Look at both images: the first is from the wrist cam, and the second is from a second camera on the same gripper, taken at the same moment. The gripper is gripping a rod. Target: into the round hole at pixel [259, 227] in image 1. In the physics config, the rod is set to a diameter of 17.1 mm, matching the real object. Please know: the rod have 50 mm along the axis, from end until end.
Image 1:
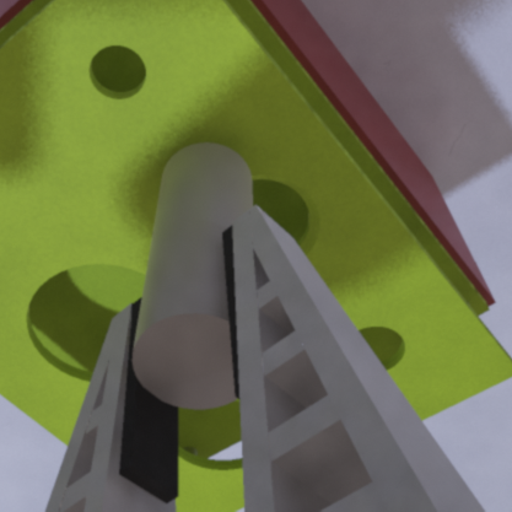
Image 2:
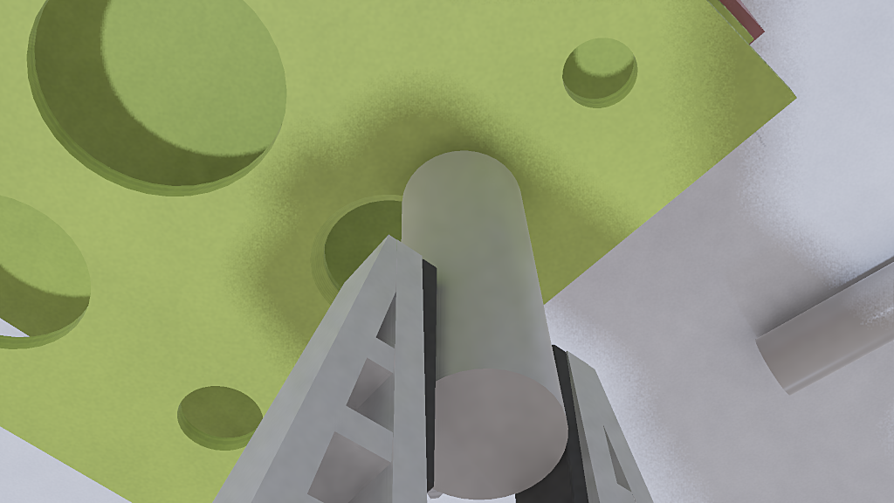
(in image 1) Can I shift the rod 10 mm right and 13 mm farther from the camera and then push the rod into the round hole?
Yes. It's already straight, so go ahead.
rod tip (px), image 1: [206, 183]
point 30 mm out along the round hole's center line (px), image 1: [270, 325]
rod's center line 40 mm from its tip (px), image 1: [198, 316]
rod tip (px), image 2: [462, 205]
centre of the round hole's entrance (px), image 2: [390, 264]
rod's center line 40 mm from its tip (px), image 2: [477, 376]
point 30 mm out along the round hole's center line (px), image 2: [382, 393]
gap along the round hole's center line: 3 mm
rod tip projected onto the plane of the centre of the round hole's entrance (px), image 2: [461, 193]
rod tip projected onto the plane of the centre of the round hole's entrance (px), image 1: [206, 174]
